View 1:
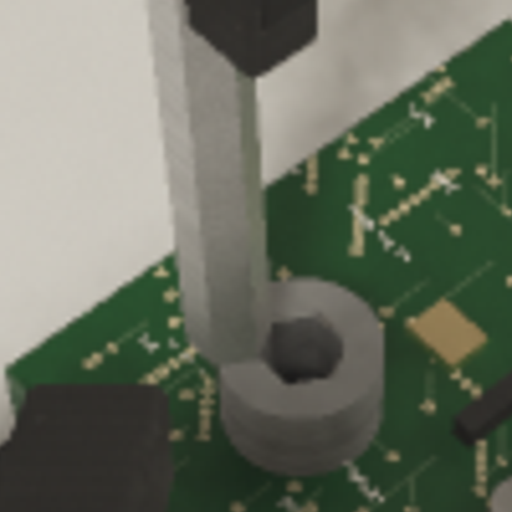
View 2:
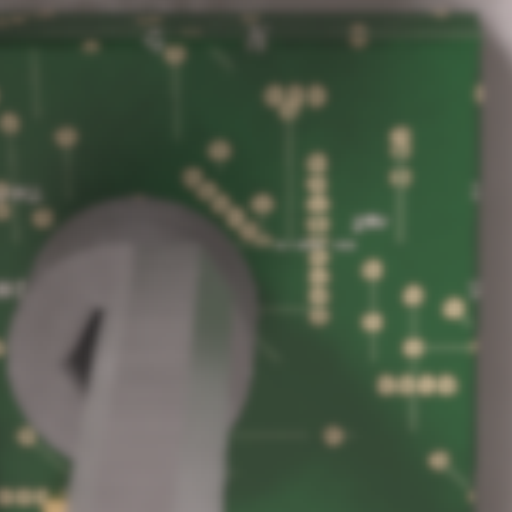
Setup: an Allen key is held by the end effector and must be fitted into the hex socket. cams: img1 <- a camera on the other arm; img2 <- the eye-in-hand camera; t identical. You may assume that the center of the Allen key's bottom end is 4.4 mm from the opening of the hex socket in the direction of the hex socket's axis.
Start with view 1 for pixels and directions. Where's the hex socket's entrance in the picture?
[300, 346]
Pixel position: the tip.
[229, 336]
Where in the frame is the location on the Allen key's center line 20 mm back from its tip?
[218, 211]
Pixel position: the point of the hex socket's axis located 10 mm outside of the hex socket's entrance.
[299, 290]
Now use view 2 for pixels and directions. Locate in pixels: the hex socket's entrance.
[129, 361]
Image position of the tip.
[170, 294]
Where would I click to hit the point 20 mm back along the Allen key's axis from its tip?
[157, 397]
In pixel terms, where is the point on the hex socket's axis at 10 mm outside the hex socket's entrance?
[117, 411]
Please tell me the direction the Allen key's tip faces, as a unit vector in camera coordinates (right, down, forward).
[-0.03, -0.40, 0.91]
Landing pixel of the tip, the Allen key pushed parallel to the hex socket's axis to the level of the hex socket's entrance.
[174, 275]
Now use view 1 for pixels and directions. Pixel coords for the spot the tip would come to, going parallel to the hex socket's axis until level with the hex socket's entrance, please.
[231, 360]
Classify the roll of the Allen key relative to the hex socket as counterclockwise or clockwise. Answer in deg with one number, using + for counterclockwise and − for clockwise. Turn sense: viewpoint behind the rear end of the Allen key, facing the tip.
0
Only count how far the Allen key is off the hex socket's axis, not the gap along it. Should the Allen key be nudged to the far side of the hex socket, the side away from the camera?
Yes
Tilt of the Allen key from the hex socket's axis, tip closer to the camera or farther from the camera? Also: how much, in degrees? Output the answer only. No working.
1° closer
